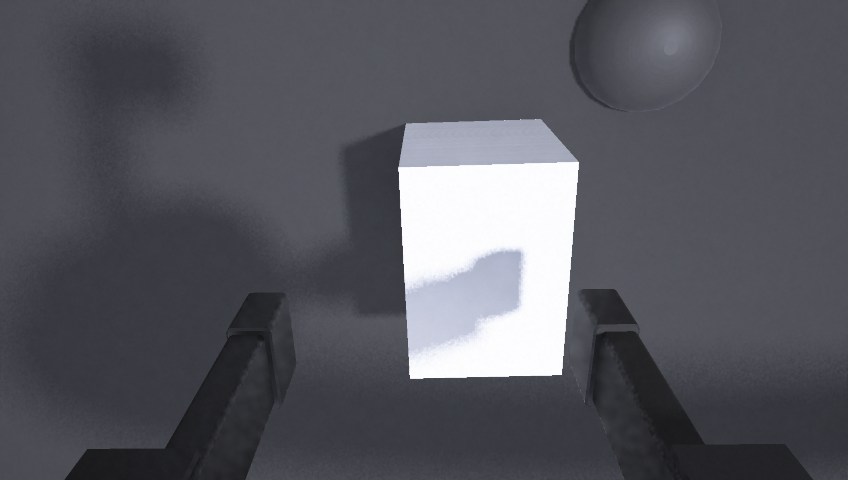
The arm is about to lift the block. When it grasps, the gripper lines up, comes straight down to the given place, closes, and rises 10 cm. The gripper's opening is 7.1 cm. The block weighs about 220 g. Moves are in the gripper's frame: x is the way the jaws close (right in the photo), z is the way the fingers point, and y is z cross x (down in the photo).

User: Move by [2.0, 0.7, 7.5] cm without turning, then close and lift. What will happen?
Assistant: It's held firmly, and lifts cleanly.
